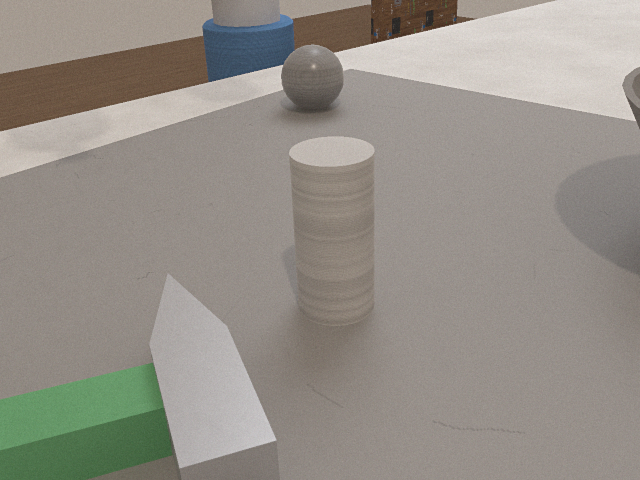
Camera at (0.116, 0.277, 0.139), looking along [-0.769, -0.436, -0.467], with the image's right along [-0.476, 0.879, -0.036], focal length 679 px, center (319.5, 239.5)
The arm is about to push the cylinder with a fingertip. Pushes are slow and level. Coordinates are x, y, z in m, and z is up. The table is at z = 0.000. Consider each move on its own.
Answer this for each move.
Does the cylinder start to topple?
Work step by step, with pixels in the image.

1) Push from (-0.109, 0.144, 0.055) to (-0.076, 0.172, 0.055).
Center of mass: (334, 231)
Path: (304, 119) to (327, 157)
The push is 0.055 m up, and the edge of the base is 0.014 m past the center of mass.
Tipping takes table friction over about 0.3, and most tables have more.
Answer: Yes.

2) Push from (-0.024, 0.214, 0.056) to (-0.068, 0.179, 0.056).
Center of mass: (334, 231)
Path: (377, 246) to (334, 165)
The push is 0.056 m up, and the edge of the base is 0.014 m past the center of mass.
Tipping takes table friction over about 0.2, and most tables have more.
Answer: Yes.
